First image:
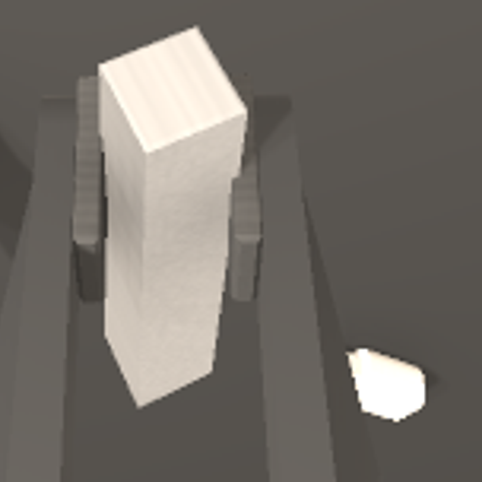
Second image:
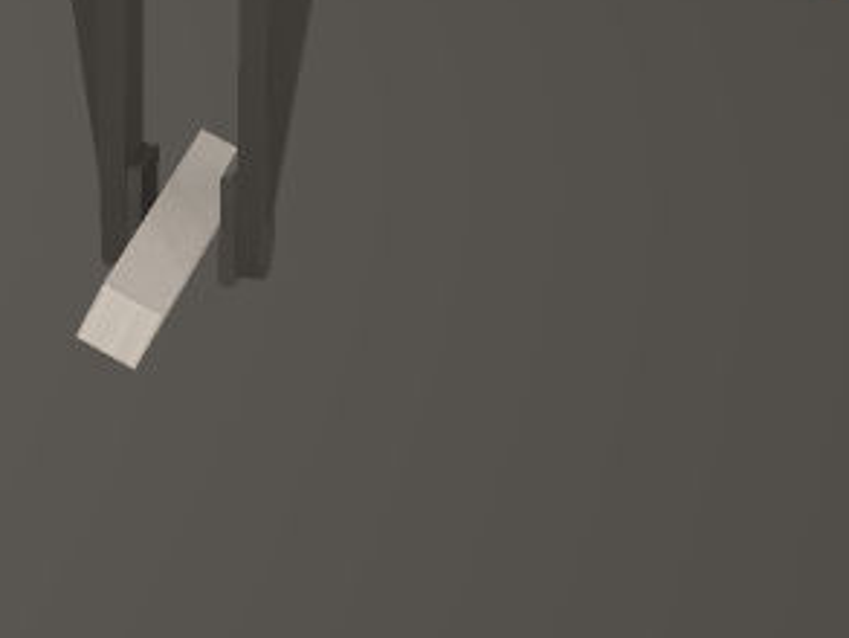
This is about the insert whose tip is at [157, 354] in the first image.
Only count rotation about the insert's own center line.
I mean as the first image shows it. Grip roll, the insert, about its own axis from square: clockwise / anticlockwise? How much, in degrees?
Anticlockwise, 25 deg
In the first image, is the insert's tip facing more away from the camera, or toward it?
Away
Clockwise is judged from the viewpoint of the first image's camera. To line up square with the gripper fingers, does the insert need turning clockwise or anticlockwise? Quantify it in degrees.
Clockwise, 25 deg
